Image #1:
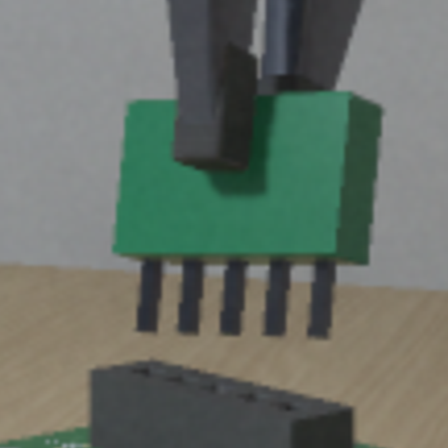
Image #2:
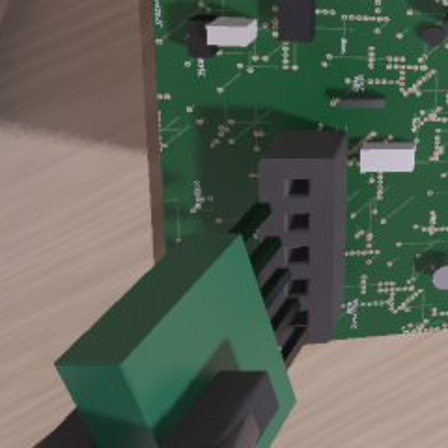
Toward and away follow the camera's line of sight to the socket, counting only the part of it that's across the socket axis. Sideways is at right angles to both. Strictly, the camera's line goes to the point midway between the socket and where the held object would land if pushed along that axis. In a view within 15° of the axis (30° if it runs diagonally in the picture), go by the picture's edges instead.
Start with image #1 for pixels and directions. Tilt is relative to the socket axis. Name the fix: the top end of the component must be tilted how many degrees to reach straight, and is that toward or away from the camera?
16 degrees toward the camera

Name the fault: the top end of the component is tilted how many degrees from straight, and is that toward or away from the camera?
16 degrees away from the camera

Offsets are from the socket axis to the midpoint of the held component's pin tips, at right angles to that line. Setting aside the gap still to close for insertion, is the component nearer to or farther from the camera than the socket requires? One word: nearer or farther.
nearer

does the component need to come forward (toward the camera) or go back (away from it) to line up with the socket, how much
back, 1.9 mm

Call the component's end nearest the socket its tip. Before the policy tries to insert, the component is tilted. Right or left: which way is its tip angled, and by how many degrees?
Left, 5 degrees

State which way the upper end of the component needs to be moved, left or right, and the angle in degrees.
Left, 5 degrees

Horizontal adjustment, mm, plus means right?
-1.8 mm
